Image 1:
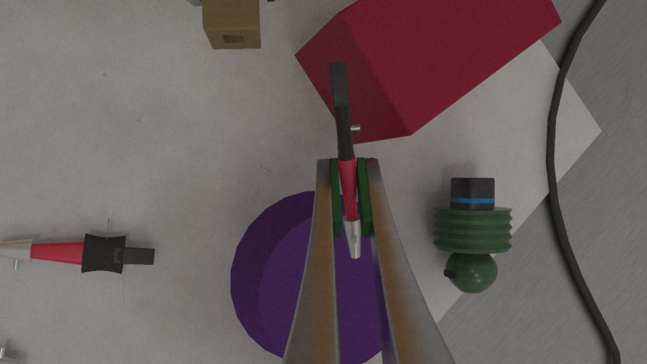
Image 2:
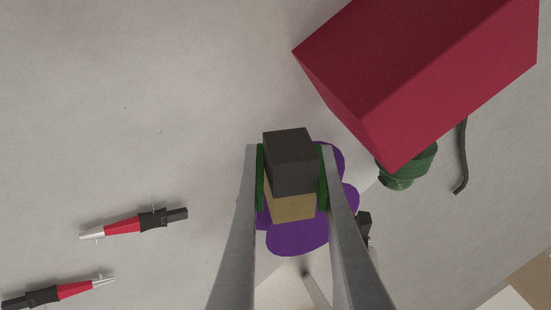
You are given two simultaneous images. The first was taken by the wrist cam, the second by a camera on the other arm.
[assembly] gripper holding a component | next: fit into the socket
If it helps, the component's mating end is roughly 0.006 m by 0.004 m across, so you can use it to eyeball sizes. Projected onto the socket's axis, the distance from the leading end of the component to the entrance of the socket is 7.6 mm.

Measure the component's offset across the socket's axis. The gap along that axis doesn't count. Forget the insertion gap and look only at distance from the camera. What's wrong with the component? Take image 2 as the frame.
Too far from the camera.
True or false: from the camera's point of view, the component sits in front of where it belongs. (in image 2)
False
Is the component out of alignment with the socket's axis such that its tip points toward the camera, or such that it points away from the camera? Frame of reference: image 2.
toward
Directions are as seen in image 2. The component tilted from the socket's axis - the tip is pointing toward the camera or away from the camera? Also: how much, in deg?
toward, 12°
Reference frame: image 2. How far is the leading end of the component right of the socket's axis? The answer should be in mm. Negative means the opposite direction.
25.1
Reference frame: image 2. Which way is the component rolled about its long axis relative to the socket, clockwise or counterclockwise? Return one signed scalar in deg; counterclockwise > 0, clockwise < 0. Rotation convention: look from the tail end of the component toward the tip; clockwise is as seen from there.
9
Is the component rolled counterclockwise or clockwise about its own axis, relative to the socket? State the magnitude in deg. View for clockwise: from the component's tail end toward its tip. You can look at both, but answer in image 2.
counterclockwise, 9°
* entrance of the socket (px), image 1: [234, 40]
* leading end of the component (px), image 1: [337, 63]
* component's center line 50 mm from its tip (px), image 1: [355, 255]
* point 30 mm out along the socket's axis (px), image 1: [238, 158]
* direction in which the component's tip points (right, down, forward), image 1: [-0.10, -0.98, -0.17]
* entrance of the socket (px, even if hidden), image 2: [288, 204]
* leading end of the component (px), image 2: [365, 217]
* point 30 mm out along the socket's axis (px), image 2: [286, 260]
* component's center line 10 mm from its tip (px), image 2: [361, 232]
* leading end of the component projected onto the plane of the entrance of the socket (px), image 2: [369, 201]
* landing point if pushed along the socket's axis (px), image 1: [336, 32]
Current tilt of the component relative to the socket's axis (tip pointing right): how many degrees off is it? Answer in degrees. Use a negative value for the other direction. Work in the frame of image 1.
-4
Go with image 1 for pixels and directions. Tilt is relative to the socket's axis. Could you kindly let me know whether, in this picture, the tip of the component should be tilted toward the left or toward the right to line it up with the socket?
The tip should be tilted toward the right.
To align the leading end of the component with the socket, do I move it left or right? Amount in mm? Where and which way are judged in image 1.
left, 25.6 mm
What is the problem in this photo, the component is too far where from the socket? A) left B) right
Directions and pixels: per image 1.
B
